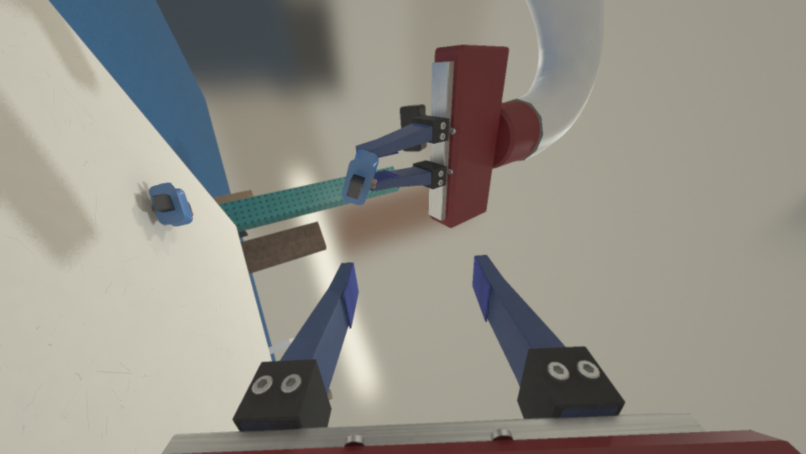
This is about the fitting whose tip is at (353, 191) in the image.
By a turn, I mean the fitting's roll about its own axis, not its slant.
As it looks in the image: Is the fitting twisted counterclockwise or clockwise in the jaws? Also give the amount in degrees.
clockwise, 21 degrees
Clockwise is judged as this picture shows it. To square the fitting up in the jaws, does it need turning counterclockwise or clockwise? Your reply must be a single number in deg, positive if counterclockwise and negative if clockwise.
21
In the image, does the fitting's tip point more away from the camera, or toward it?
toward
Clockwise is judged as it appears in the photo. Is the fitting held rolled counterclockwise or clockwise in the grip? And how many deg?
clockwise, 21 degrees
